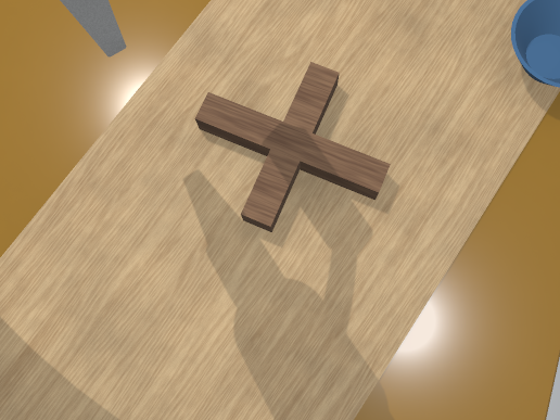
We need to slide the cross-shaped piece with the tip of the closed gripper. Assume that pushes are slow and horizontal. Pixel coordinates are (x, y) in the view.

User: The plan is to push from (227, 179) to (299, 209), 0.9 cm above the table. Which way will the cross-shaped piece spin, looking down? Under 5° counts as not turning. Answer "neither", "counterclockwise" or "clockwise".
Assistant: counterclockwise

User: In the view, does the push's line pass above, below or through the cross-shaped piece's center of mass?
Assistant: Below it

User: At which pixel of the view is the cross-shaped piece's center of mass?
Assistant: (291, 146)

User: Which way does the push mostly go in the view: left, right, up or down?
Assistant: right
